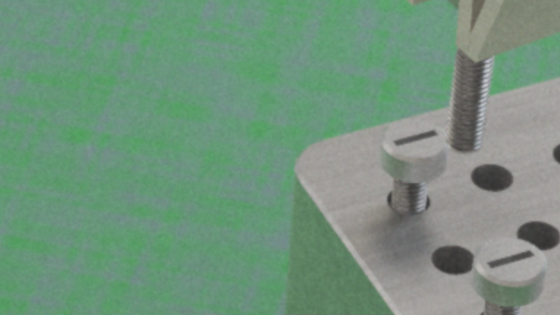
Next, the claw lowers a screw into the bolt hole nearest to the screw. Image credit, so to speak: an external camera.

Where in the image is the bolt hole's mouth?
[453, 260]

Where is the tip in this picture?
[463, 143]

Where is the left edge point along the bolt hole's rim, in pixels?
[431, 257]

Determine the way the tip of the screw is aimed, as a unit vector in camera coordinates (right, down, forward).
[0.01, 0.75, 0.66]

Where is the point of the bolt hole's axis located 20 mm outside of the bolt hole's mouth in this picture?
[468, 148]

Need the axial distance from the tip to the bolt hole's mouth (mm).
19.1

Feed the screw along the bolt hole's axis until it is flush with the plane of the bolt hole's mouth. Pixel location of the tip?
[450, 249]

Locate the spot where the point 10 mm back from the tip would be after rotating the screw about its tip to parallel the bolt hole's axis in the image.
[471, 84]

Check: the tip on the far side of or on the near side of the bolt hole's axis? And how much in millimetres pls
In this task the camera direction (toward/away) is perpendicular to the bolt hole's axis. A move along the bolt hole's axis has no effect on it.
2.1 mm to the far side

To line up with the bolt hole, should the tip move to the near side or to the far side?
Near side

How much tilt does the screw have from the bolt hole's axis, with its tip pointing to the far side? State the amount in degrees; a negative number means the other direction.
0

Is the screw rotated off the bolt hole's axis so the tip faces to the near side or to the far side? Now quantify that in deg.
0°
